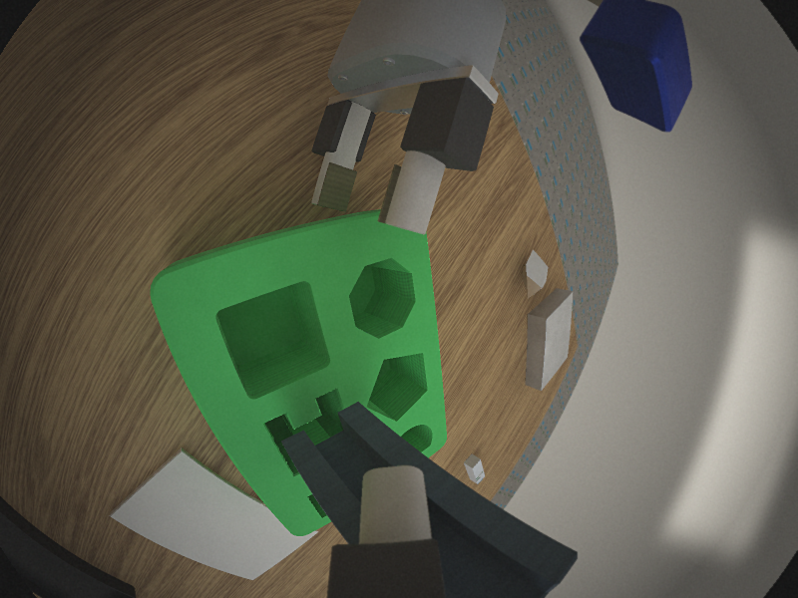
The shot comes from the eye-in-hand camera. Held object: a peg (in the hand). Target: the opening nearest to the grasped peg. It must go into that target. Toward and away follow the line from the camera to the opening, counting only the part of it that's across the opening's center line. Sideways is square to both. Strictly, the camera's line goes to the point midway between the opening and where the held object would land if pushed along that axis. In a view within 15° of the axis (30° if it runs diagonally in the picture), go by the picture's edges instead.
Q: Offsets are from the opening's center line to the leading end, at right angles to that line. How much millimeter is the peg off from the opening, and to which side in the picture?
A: 3.0 mm to the right

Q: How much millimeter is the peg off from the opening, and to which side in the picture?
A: 3.0 mm to the right
